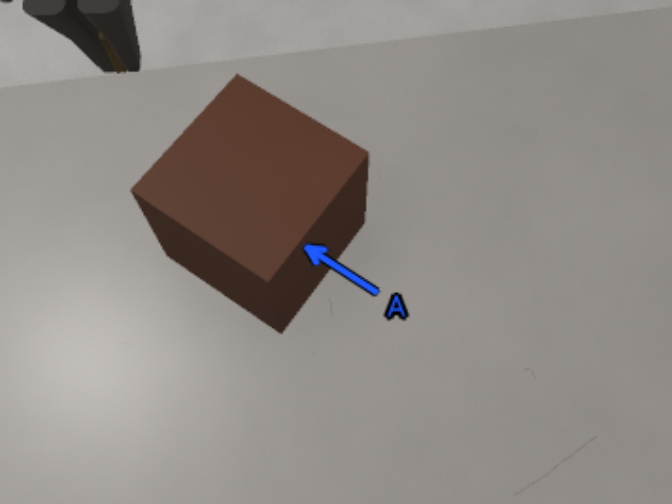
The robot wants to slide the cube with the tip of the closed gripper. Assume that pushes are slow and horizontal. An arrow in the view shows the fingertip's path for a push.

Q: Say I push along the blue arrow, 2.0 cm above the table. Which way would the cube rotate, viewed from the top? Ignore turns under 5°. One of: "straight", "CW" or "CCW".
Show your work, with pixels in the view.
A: The push goes from [375, 291] to [307, 247].
In the view, it goes mostly left.
The center of mass is at [259, 208]. Projected to the push's height, it's at [262, 218].
The push's line passes through the center of mass.
Pushing left, through the center of mass, slides it with almost no turn.
Answer: straight
